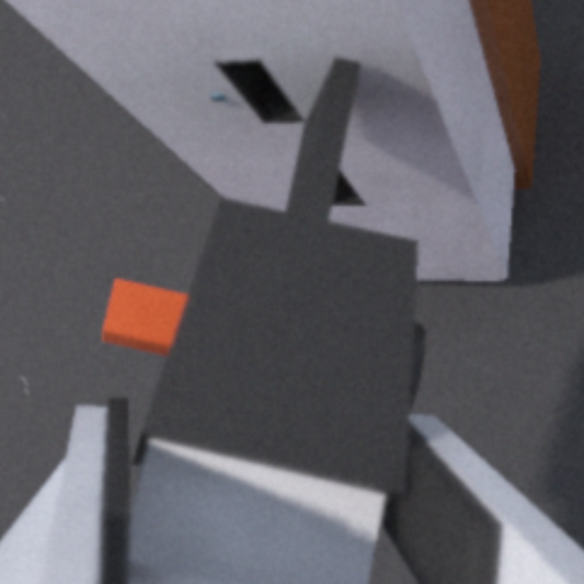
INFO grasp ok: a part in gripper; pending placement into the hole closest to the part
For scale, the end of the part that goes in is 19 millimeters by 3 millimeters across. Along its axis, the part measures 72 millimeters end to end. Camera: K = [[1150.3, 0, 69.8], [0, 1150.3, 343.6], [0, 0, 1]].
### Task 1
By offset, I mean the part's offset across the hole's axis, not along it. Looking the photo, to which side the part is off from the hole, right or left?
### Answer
Right

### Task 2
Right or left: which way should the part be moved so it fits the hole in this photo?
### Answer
left

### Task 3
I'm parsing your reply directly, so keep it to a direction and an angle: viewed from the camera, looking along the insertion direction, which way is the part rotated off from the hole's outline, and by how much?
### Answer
clockwise 23°

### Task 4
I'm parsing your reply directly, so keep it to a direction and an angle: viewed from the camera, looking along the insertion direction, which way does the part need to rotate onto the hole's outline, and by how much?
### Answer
counterclockwise 23°

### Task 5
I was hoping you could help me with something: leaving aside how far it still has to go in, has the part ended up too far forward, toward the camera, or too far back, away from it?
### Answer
forward

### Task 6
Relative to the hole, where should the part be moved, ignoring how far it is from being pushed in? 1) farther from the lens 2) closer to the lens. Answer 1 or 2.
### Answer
1

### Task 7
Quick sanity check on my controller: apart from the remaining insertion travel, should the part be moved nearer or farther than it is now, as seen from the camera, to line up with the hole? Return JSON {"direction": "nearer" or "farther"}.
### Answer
{"direction": "farther"}

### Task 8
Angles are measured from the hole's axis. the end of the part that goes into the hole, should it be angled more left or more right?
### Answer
left

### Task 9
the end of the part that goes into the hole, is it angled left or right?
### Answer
right

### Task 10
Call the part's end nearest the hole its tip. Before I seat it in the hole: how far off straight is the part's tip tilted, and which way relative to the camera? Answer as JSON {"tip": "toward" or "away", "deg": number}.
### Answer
{"tip": "away", "deg": 5}
